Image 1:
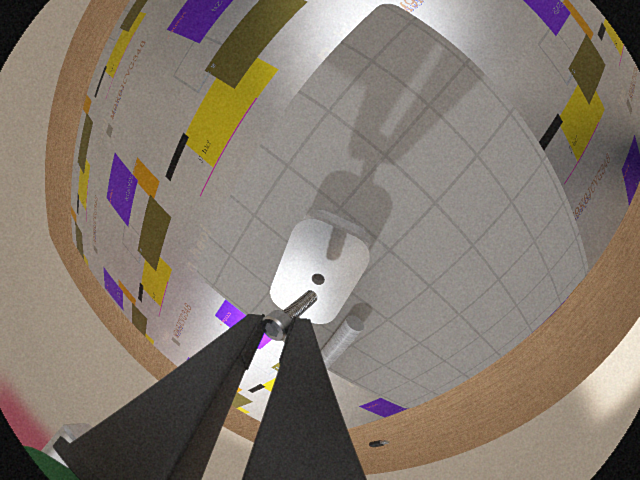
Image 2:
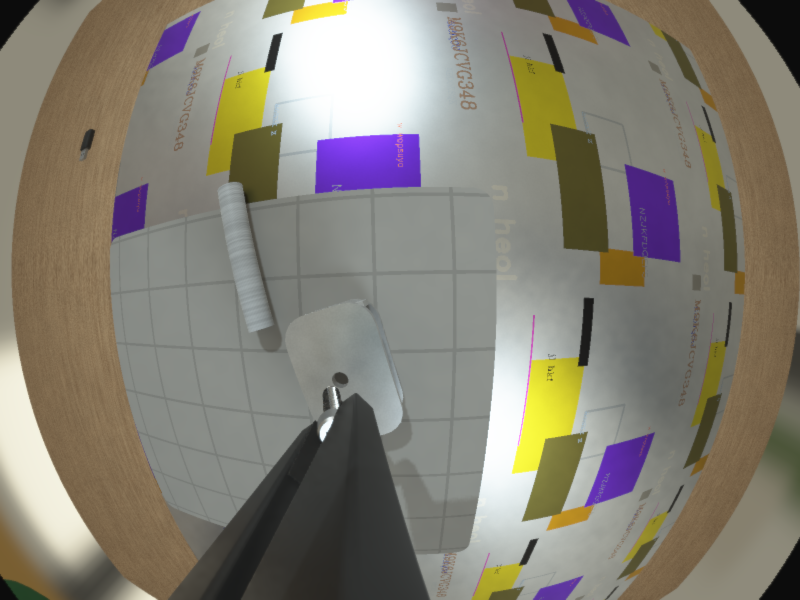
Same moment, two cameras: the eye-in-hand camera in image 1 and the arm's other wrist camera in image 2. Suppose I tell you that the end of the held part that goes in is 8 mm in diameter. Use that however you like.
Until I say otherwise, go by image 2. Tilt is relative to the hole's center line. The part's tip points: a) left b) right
a
